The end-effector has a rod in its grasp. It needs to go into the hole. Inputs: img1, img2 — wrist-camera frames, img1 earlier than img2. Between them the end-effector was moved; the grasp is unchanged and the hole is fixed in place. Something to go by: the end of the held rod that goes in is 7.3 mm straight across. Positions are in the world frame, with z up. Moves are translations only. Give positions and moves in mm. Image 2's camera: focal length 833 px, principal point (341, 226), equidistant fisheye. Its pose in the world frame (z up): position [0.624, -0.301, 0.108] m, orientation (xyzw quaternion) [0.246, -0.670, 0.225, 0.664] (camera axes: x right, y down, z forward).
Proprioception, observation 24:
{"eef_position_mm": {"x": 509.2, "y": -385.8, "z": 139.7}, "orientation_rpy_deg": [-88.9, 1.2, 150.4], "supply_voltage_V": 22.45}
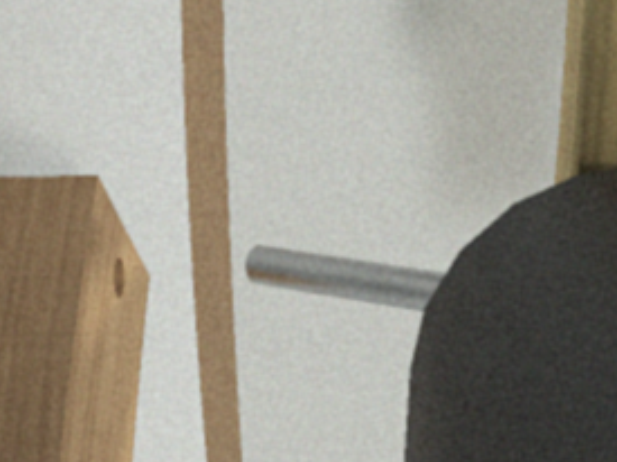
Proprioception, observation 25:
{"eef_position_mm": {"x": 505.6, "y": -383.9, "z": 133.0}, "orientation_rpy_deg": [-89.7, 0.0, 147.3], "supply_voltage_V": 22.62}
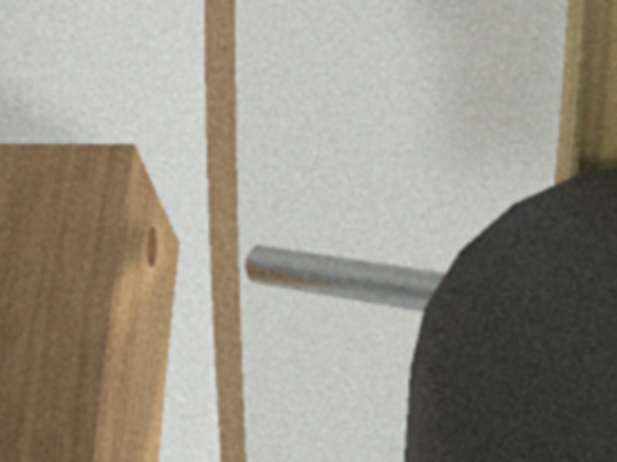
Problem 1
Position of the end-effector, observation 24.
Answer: {"x": 509.2, "y": -385.8, "z": 139.7}

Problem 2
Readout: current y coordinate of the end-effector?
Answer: -383.9
